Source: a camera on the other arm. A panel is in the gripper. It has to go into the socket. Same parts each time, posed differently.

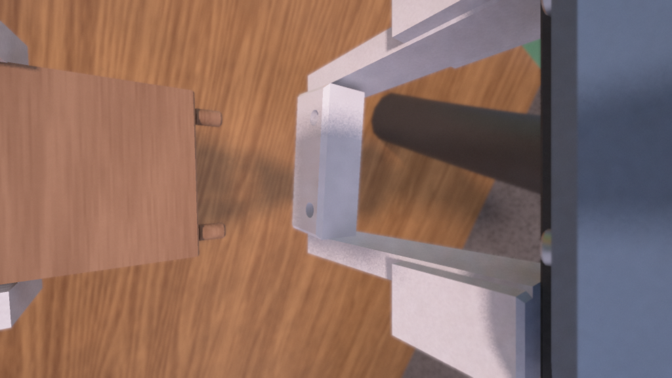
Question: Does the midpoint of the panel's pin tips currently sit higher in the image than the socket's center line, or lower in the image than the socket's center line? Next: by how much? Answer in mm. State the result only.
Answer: lower, 4.4 mm

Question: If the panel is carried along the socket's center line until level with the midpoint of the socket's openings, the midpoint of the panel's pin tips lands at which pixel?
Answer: [310, 177]

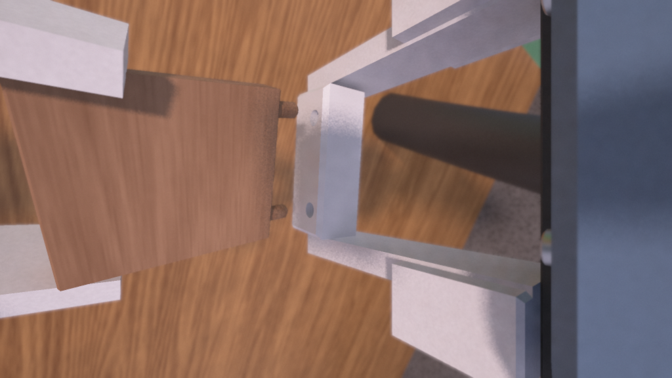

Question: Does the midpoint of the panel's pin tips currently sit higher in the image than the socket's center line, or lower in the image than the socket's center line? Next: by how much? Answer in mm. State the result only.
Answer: lower, 0.2 mm

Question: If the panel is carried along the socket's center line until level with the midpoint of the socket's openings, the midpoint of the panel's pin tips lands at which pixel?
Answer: [322, 165]

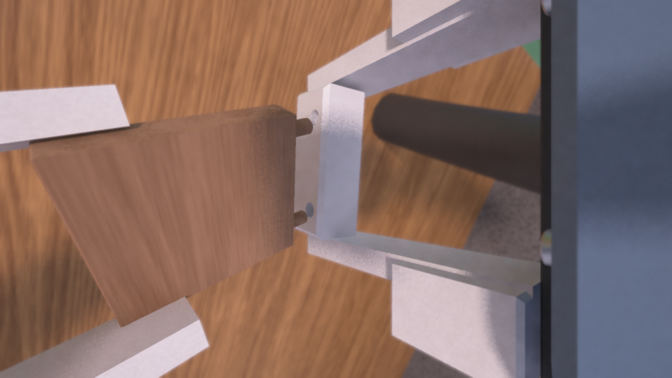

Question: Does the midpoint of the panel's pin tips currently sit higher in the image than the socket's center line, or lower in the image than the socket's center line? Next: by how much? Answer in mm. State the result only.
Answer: lower, 3.4 mm

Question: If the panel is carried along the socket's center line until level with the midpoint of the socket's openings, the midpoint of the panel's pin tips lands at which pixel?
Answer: [325, 175]

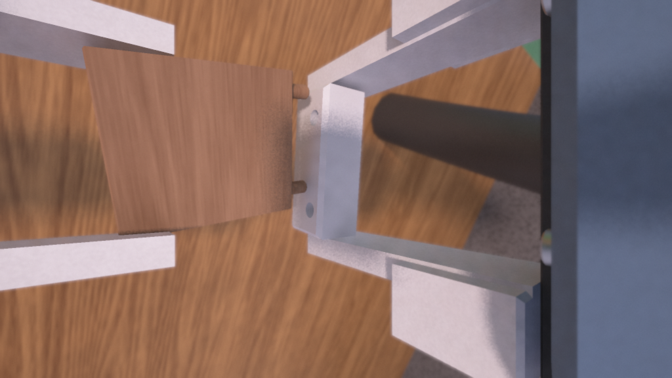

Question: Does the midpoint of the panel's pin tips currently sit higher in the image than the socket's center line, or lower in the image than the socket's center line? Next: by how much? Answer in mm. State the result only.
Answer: higher, 7.4 mm

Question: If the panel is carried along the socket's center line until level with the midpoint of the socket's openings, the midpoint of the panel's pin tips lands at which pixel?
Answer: [312, 142]

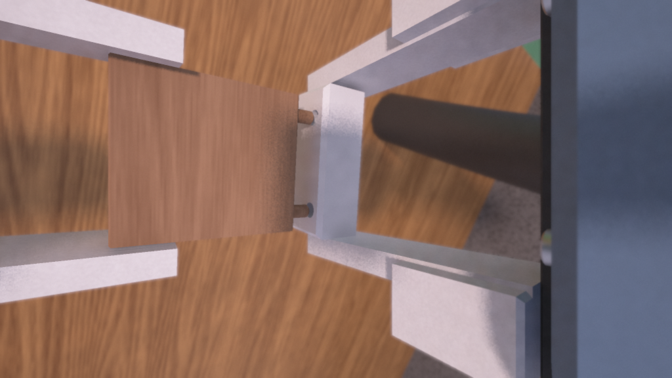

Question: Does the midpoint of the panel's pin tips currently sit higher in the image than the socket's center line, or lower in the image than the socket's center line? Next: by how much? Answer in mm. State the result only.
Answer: lower, 0.2 mm

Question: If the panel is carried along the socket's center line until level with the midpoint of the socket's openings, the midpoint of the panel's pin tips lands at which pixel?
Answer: [311, 165]

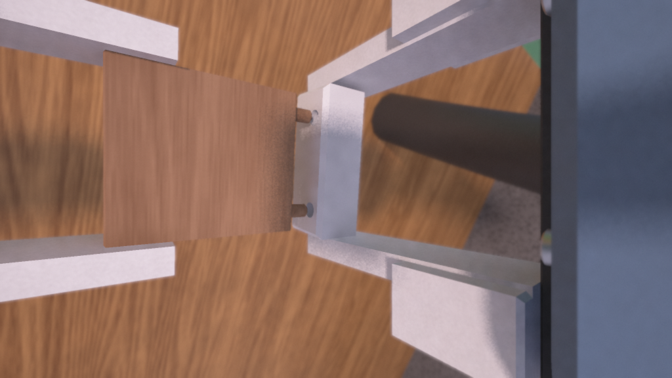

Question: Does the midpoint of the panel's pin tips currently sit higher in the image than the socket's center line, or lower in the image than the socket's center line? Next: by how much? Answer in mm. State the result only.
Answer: 0.0 mm

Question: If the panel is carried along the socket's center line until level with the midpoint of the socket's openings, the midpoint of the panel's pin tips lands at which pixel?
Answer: [311, 164]

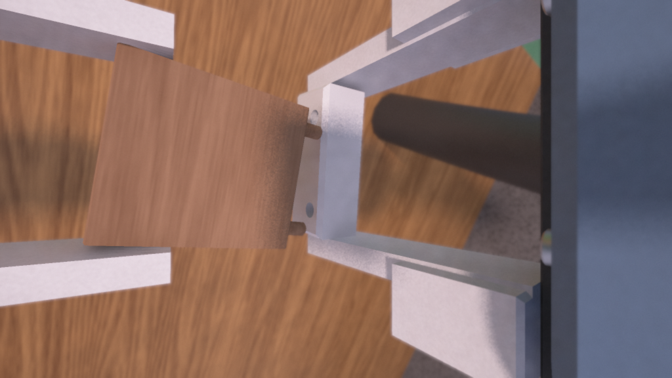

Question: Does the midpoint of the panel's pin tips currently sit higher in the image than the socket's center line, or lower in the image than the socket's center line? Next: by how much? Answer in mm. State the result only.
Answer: lower, 5.5 mm

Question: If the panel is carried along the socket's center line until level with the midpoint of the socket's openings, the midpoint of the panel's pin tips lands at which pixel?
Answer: [318, 181]
